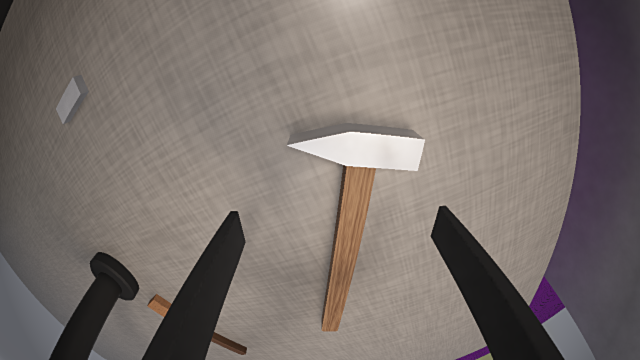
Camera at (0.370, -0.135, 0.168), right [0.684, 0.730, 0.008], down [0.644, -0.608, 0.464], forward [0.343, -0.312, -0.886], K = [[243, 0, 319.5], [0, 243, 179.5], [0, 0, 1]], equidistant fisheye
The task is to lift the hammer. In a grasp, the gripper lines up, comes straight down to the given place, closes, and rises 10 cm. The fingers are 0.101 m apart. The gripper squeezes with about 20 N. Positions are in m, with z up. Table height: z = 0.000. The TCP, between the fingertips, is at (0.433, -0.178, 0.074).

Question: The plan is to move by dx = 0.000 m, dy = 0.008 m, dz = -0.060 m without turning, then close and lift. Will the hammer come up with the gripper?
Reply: No.
